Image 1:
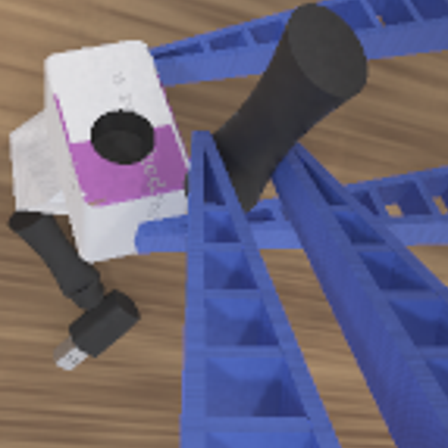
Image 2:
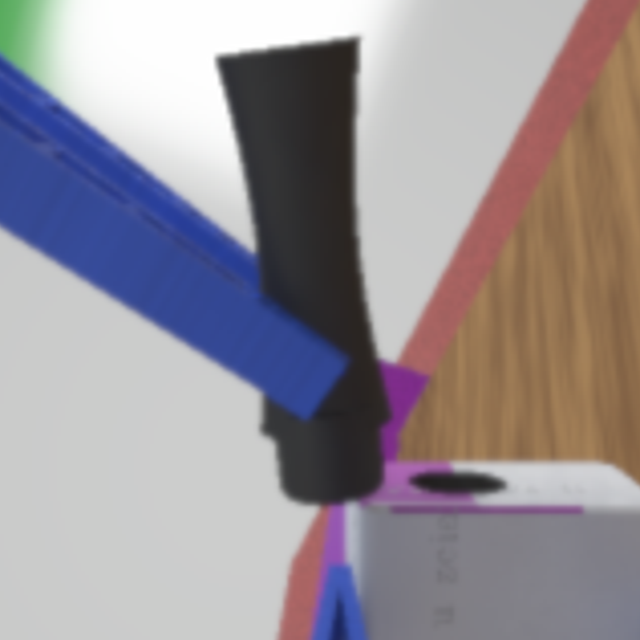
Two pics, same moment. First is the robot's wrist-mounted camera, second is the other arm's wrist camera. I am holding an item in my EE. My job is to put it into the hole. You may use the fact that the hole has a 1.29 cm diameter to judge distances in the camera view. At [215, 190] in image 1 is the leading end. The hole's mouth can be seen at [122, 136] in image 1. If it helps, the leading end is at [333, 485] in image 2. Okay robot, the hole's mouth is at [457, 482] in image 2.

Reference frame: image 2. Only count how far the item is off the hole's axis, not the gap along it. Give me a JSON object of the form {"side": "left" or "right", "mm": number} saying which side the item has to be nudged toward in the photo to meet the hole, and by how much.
{"side": "right", "mm": 15.3}
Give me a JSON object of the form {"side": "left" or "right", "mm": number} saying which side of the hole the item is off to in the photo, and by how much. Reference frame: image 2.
{"side": "left", "mm": 15.3}
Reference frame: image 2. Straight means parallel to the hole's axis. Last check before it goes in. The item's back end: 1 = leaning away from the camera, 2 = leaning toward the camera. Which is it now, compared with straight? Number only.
2
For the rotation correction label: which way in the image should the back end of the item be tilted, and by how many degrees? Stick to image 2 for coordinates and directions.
Right, 6°
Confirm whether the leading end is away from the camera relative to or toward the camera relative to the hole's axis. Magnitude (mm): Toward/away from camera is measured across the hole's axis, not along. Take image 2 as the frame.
14.8 mm toward
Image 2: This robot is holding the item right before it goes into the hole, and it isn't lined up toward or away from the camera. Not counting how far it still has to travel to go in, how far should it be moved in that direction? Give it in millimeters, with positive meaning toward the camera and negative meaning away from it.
-14.8 mm
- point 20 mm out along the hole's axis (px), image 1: [130, 76]
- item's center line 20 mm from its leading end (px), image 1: [253, 142]
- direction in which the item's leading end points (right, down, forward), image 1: [-0.18, 0.51, 0.84]
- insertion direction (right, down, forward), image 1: [-0.02, 0.59, 0.80]
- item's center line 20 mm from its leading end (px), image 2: [315, 320]
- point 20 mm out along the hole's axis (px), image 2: [464, 327]
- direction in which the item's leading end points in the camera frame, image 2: [0.12, 0.92, 0.37]
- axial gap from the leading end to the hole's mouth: 3.0 mm
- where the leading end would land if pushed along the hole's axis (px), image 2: [332, 509]
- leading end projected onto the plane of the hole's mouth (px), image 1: [213, 198]
